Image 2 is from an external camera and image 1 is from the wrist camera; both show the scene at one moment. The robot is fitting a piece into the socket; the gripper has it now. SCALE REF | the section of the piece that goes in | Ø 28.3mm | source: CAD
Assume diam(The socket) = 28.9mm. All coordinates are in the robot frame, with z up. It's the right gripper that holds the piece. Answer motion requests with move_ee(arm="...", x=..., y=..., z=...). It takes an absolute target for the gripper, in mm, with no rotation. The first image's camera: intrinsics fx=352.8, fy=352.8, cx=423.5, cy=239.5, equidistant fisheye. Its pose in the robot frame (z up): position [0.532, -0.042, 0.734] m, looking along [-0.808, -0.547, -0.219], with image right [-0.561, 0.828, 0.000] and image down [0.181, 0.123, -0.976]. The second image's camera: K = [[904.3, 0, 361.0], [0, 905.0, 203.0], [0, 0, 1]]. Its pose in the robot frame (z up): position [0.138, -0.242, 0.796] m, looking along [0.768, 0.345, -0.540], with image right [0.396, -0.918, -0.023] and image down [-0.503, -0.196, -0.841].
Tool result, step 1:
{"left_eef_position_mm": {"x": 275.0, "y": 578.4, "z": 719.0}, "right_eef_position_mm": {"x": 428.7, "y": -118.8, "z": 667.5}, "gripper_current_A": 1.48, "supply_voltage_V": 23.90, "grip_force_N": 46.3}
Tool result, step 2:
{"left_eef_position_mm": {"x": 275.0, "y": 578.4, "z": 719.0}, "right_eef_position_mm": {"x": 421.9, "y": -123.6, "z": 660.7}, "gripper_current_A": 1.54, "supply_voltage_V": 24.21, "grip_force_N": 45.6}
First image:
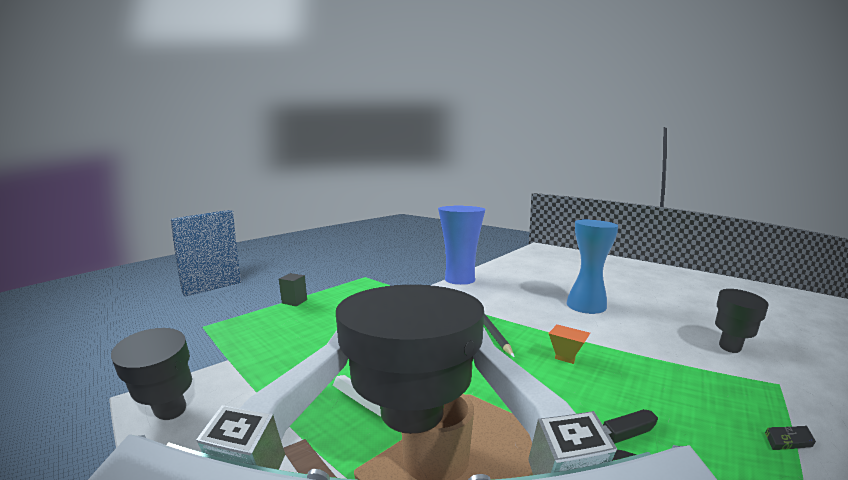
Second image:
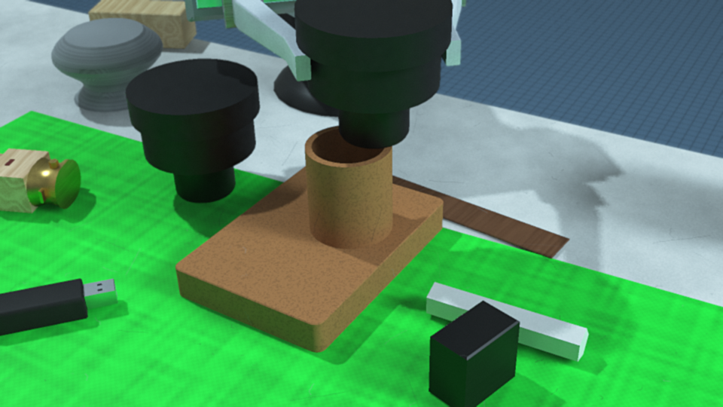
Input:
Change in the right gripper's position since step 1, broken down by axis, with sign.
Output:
{"x": -6.8, "y": -4.8, "z": -6.8}

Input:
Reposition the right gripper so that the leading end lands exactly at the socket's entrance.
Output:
move_ee(arm="right", x=410.0, y=-117.6, z=659.4)

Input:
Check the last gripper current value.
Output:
1.54 A

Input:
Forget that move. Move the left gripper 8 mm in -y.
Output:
move_ee(arm="left", x=275.0, y=570.4, z=719.0)
